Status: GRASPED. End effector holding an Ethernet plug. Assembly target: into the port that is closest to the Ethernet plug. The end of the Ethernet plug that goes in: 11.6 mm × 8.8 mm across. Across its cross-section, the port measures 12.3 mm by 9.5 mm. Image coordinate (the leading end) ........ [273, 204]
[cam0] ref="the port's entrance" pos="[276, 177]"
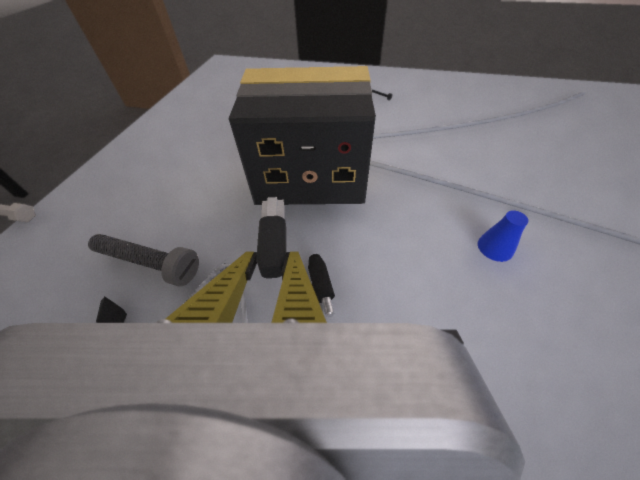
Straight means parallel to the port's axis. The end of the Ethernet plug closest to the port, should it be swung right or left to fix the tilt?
It should be swung right.
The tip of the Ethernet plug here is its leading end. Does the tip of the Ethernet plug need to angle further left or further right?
Further right
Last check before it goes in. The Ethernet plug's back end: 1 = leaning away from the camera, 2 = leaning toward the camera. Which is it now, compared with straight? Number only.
2
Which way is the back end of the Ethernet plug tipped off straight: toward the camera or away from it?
The back end is tipped toward the camera.
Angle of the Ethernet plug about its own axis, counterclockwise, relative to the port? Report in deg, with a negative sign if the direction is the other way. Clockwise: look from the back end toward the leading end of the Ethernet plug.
-1
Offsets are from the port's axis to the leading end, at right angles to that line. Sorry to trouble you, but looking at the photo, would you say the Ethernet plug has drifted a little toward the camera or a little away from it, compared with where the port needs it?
away
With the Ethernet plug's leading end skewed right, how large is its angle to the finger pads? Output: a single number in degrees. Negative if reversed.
-5
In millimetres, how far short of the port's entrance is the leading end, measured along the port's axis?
21 mm
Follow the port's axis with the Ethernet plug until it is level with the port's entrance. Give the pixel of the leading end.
[277, 179]
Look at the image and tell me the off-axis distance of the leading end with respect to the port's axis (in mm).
2
